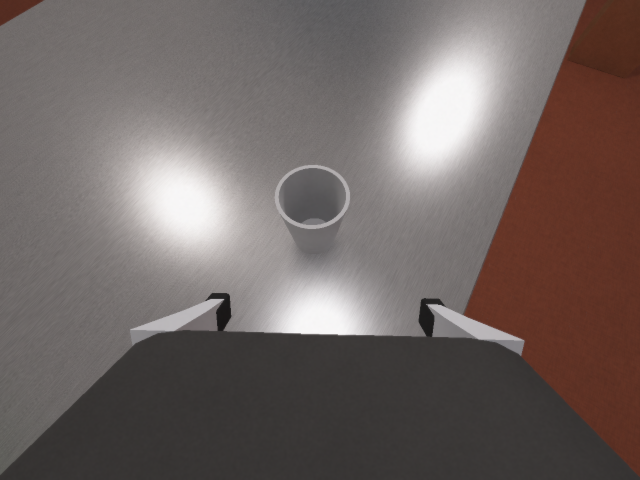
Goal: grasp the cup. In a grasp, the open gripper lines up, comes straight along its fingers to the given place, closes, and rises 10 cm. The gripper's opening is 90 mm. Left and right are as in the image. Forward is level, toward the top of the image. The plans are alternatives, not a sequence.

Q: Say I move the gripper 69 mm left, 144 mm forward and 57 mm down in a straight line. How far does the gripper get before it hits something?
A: All the way

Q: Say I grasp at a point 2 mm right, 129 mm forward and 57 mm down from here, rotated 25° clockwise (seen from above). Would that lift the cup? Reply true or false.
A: false

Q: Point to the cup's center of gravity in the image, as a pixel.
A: [313, 218]

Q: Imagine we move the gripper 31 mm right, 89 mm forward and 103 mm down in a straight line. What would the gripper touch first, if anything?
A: The cup

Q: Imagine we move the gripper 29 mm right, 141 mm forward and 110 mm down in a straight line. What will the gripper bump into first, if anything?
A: The cup

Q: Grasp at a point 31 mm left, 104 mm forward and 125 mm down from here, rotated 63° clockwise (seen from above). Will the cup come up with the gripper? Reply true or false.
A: false

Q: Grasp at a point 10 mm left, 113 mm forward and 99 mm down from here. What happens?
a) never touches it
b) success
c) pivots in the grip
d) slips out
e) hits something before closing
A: b

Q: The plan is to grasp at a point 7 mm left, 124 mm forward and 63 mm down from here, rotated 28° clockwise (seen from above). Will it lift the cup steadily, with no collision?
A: No.

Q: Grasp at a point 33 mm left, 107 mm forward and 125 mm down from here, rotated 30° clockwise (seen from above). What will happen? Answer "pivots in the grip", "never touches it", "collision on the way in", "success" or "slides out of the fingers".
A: slides out of the fingers

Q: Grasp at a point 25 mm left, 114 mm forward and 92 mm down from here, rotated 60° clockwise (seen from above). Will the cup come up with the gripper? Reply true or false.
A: true

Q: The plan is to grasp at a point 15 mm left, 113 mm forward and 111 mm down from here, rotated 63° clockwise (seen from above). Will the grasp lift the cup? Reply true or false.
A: true
